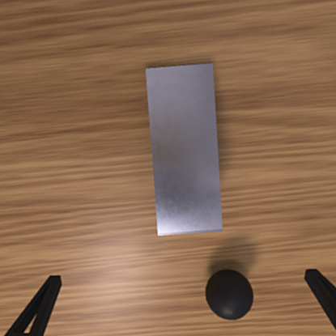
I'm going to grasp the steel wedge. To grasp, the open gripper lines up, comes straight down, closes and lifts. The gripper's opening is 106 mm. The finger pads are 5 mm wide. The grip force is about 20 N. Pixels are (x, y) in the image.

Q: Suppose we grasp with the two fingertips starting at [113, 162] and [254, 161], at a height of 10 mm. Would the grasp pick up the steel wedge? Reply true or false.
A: true
